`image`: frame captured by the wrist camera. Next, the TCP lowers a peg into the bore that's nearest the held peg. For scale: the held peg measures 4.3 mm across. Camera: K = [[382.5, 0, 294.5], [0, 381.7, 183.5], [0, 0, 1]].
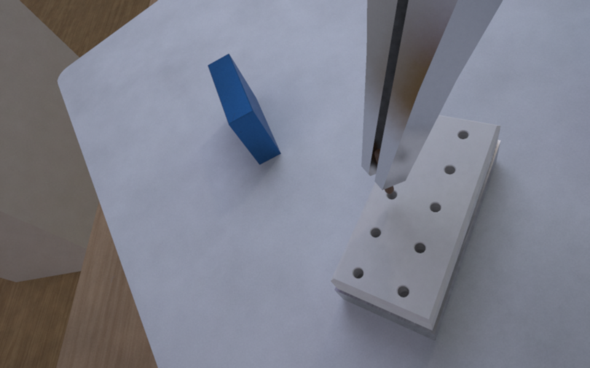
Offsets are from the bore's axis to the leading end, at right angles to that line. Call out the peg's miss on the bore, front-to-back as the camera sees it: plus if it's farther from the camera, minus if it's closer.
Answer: -2.4 mm
